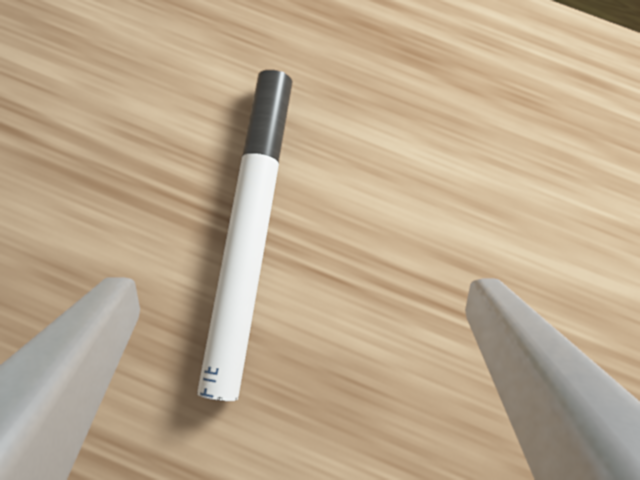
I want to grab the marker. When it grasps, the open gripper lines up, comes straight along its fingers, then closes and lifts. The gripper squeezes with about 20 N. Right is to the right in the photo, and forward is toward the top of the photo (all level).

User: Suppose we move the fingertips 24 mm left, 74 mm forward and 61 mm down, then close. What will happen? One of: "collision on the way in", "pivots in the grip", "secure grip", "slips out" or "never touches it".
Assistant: never touches it
